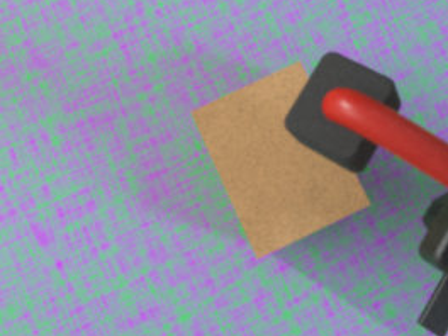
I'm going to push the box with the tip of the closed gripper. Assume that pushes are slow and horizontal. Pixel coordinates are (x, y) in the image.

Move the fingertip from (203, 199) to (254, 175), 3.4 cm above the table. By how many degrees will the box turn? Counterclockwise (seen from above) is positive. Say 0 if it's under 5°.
0
